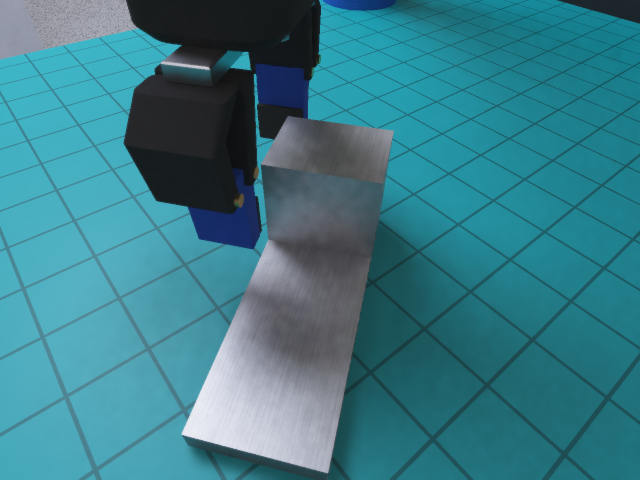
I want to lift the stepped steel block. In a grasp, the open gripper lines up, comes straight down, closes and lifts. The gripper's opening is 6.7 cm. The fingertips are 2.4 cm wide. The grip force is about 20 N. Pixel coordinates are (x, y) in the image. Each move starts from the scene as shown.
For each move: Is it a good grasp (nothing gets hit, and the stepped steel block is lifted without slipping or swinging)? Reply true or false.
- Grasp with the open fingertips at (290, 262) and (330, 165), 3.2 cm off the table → false
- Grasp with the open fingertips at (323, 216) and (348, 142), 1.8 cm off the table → false
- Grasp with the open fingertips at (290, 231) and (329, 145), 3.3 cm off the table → true
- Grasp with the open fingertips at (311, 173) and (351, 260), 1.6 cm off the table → false
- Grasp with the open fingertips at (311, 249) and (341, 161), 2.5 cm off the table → true
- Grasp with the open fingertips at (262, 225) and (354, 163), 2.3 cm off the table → false
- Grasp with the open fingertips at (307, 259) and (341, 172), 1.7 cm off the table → true
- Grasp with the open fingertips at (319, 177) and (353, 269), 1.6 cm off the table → false
